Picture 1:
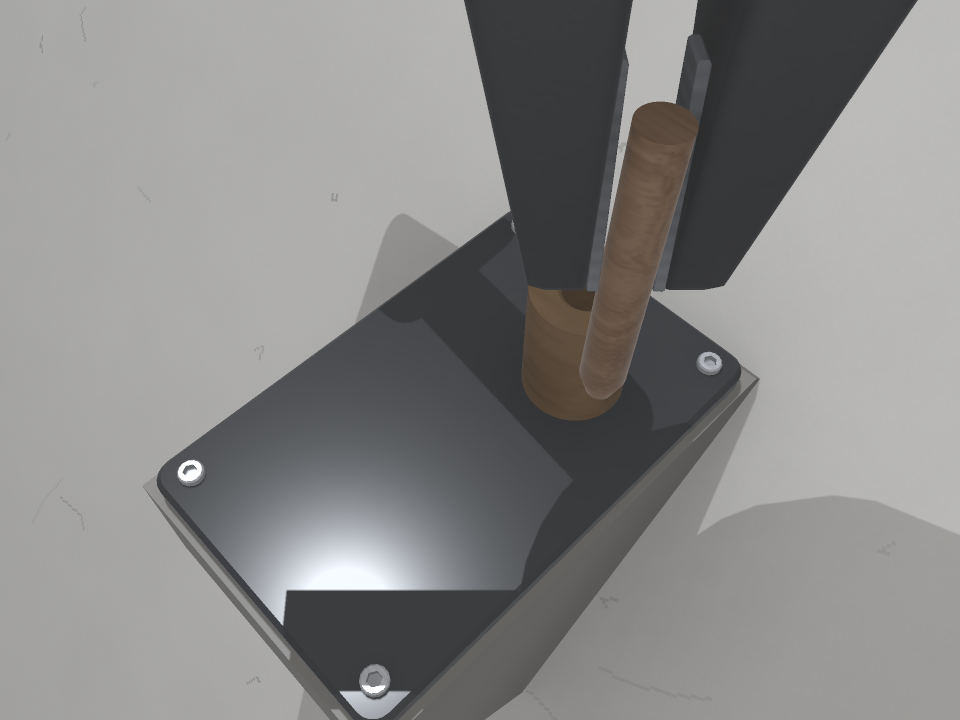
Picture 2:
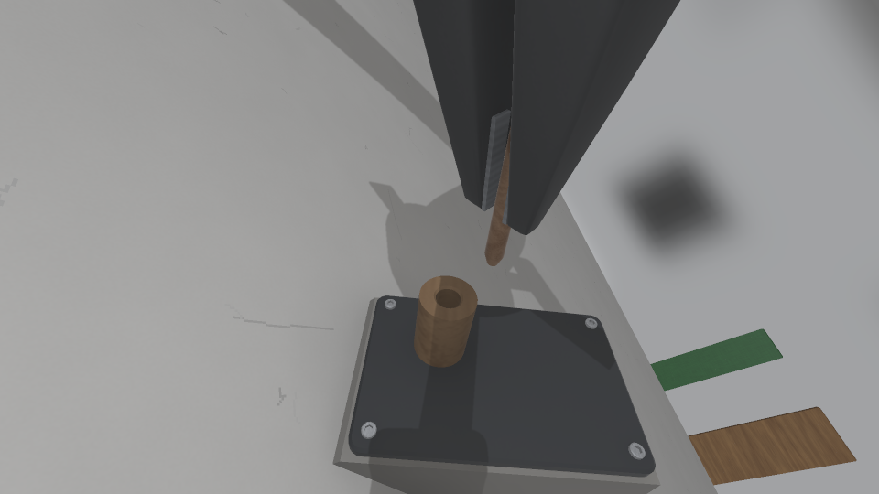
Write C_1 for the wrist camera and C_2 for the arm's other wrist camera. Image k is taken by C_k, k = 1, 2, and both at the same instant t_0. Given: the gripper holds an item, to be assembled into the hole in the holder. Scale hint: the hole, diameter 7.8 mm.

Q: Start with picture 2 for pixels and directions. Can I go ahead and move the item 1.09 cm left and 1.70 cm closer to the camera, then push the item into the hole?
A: No. Tilt the item's back end 2.2 degrees right, pivoting on its tip. Then make that move, and guide it straight in.
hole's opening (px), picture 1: (586, 287)
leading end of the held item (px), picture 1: (598, 388)
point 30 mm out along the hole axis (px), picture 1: (611, 138)
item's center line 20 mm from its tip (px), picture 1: (622, 295)
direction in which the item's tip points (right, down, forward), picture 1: [-0.03, 0.58, 0.81]
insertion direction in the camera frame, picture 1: [0.00, 0.56, 0.83]
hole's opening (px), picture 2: (448, 296)
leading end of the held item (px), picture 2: (492, 262)
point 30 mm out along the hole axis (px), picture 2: (463, 218)
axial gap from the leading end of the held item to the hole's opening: 0.30 cm
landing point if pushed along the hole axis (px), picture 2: (490, 268)
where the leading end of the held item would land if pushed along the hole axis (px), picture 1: (596, 399)

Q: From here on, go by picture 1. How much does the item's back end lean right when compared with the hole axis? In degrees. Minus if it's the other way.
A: +1.2

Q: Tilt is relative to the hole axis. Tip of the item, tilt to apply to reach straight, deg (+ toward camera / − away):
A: -1.9°

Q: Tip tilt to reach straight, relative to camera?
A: 1.9° away from the camera.
